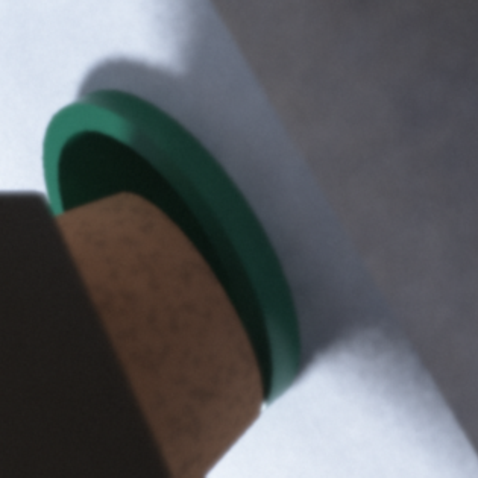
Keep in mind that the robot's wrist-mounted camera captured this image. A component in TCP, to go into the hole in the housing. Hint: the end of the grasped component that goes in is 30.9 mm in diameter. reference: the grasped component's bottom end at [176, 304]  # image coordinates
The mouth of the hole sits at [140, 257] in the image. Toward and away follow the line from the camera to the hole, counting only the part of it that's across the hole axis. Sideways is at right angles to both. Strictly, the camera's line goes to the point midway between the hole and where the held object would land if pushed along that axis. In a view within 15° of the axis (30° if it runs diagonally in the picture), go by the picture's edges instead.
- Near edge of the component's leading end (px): [217, 280]
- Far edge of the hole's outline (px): [97, 290]
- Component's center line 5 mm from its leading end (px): [139, 328]
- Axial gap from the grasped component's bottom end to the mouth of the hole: 2 mm
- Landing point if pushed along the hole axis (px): [187, 296]
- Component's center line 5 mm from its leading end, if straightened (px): [142, 329]
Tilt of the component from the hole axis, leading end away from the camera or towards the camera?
Towards
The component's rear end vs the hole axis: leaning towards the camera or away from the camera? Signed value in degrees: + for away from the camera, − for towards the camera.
6
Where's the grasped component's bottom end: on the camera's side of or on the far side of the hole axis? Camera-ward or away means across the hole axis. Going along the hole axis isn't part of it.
Camera's side
